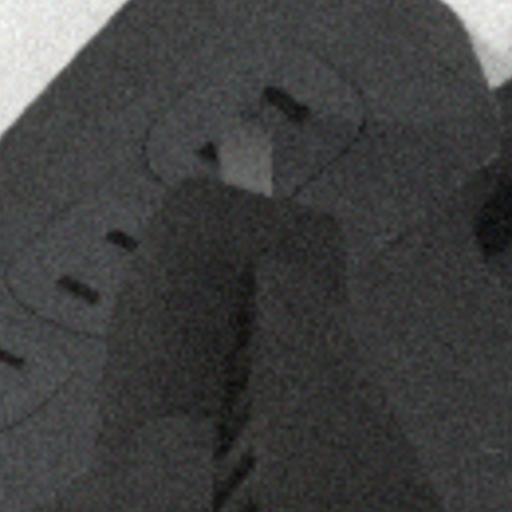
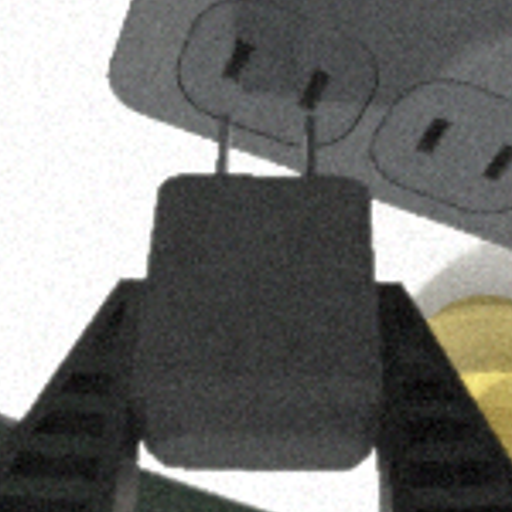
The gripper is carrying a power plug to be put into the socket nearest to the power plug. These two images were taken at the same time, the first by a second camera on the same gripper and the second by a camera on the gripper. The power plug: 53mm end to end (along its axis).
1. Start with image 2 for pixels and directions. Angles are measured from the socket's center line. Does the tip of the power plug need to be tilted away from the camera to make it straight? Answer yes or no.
yes
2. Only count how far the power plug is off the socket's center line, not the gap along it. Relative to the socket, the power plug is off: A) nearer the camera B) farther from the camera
B
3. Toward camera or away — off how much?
4.5 mm away from the camera.
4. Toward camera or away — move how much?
4.5 mm toward the camera.
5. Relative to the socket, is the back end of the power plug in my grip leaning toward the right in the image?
Yes
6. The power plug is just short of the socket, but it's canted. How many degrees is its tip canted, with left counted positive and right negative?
+5°
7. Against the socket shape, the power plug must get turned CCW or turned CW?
CW
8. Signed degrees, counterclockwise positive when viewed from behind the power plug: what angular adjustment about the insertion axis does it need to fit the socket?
-21
